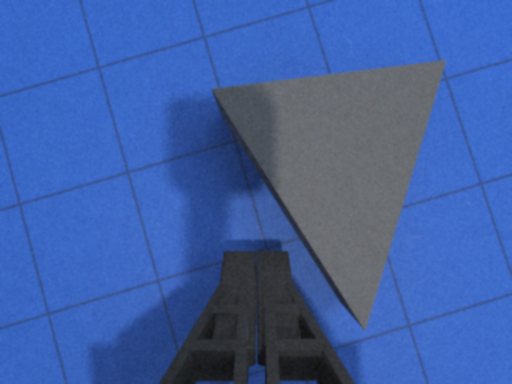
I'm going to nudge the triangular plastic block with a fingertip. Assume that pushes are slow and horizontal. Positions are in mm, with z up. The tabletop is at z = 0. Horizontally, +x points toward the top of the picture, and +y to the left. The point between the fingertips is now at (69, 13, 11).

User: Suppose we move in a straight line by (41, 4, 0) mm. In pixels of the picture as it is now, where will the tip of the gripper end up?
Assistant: (243, 133)

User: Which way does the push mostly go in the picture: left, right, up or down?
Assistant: up

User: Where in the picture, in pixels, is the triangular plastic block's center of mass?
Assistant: (330, 163)

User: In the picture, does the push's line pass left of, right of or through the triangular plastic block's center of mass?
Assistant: Left of it

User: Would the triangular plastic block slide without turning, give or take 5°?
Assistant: No
